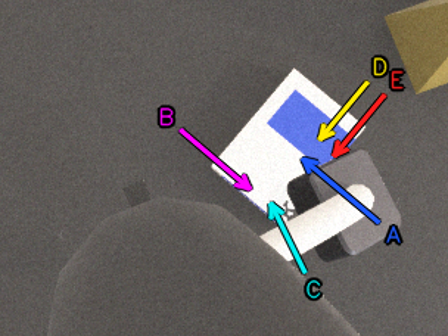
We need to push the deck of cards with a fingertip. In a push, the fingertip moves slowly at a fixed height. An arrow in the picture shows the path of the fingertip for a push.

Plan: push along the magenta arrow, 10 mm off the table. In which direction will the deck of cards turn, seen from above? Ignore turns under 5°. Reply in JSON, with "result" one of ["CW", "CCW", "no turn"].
{"result": "CCW"}
